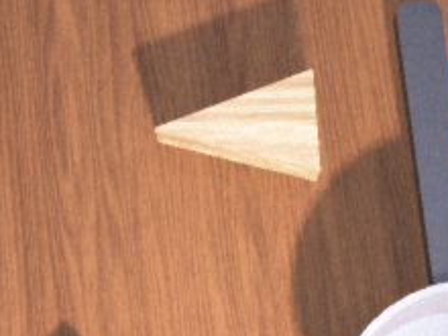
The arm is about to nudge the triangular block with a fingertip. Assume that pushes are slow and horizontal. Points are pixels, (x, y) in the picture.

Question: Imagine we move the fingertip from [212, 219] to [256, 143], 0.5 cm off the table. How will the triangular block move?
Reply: It slides along with almost no turn.
